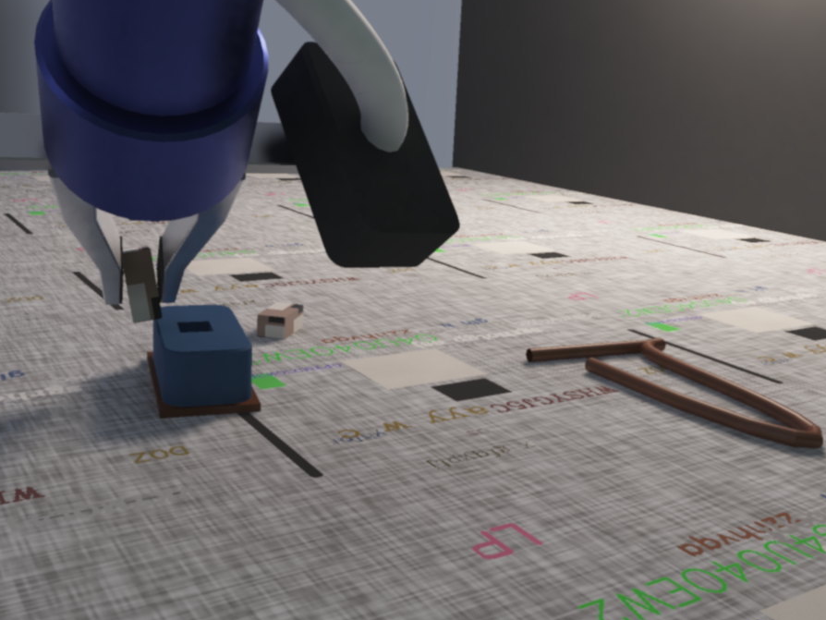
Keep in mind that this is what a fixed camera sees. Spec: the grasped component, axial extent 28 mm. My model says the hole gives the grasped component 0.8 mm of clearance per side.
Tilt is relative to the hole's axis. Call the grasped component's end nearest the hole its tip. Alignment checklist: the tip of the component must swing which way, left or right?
left
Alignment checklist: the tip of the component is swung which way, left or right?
right
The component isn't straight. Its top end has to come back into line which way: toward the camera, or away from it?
toward
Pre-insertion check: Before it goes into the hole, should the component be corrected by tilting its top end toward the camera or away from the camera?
Its top end should be tilted 6° toward the camera.
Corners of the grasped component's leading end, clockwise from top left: [133, 318], [158, 314], [160, 318], [134, 323]
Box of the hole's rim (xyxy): [176, 321, 213, 332]
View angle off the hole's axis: 75°
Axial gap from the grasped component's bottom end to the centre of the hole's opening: 4 mm
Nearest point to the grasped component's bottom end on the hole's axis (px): [194, 318]
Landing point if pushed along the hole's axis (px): [147, 327]
